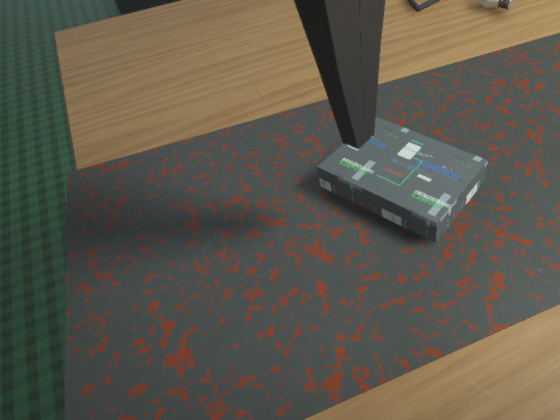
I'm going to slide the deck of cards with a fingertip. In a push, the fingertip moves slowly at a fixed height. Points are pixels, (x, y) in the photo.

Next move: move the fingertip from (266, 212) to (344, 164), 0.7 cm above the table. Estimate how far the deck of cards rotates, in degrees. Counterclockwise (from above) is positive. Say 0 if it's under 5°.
-23
